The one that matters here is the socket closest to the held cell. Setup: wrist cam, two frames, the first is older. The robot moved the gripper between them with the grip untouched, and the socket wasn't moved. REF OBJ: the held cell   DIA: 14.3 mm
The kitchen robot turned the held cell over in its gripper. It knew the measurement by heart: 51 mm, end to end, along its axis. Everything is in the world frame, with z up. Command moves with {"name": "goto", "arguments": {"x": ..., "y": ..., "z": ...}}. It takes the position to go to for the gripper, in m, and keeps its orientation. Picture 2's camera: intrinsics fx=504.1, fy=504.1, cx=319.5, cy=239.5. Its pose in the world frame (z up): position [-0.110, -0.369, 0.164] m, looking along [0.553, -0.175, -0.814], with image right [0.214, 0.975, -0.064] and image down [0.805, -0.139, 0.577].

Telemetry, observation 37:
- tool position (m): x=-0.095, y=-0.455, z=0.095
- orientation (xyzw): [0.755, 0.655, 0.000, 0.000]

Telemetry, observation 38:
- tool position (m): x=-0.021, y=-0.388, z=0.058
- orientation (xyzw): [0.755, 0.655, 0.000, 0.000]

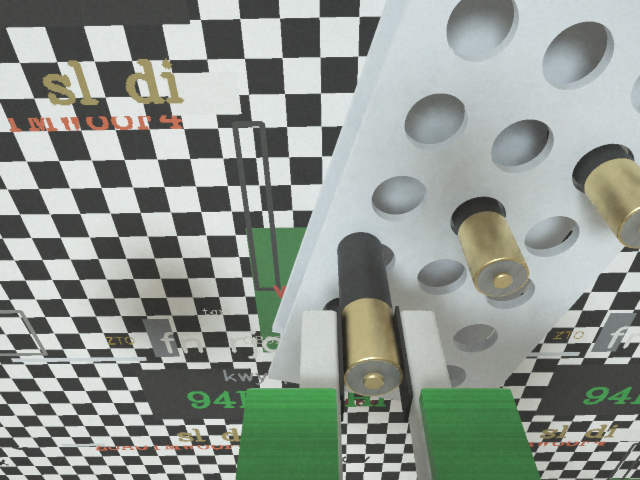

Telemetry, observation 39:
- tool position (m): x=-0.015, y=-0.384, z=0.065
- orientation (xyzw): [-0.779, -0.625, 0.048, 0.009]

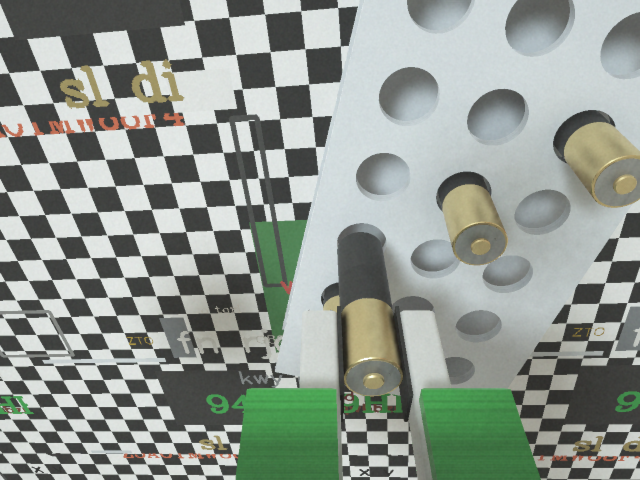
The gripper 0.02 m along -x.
{"name": "goto", "arguments": {"x": -0.035, "y": -0.384, "z": 0.065}}

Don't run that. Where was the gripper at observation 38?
x=-0.021, y=-0.388, z=0.058
